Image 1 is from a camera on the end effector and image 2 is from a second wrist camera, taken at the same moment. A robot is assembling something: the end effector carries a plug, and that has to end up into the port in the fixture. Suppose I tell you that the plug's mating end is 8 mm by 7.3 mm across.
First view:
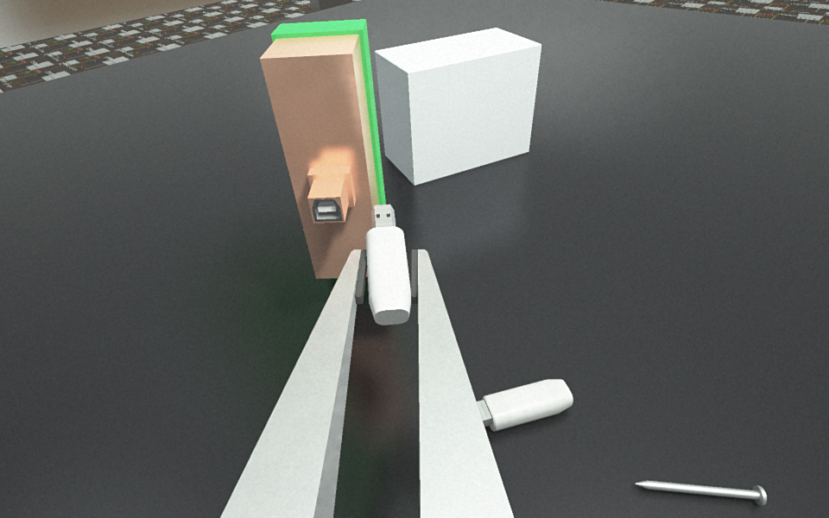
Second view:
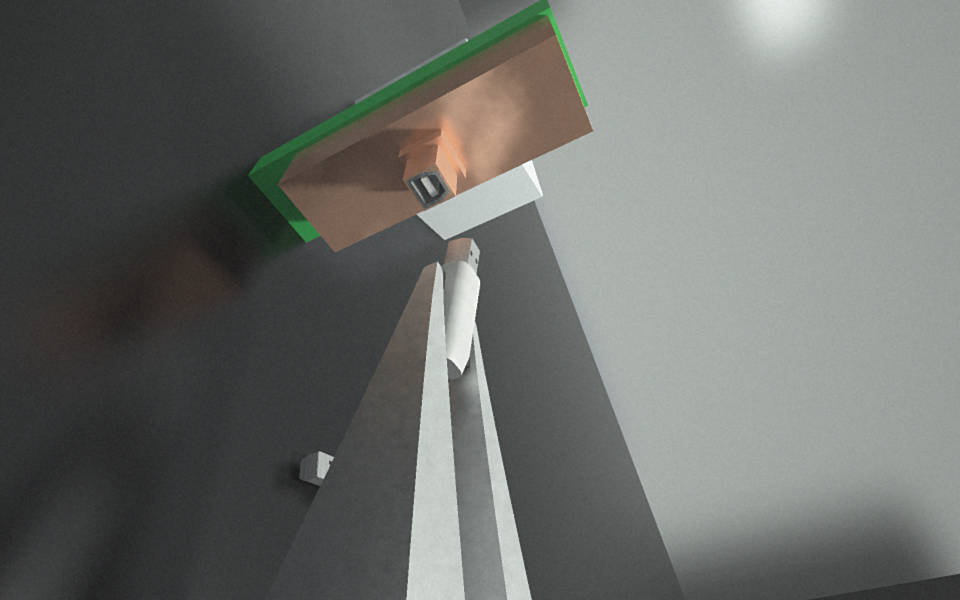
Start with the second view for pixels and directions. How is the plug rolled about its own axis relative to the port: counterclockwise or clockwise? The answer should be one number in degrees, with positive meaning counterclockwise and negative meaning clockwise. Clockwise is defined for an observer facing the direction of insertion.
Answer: -2.9

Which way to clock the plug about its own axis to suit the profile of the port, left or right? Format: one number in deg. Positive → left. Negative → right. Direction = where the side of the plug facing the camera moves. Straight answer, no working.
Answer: +2.9

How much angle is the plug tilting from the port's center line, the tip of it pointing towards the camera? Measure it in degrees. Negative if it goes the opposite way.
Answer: +10.1

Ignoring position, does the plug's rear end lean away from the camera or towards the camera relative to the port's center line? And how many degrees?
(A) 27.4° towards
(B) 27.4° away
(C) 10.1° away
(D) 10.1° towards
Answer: C

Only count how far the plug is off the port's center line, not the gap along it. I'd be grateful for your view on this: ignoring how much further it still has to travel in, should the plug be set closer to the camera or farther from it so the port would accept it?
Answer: closer

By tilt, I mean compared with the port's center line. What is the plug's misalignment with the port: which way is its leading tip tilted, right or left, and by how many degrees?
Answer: Right, 5.1 degrees

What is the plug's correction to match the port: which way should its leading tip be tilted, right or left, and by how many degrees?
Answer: Left, 5.1 degrees
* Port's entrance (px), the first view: [326, 210]
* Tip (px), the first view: [382, 211]
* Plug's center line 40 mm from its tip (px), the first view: [390, 304]
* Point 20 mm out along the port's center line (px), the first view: [317, 244]
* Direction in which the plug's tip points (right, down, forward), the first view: [-0.10, -0.76, 0.64]
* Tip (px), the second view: [465, 247]
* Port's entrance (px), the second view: [429, 188]
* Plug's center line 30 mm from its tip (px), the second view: [451, 323]
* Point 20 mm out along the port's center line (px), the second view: [423, 225]
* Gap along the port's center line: 3.6 mm
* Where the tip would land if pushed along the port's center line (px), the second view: [465, 240]
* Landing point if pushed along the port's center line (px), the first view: [383, 206]
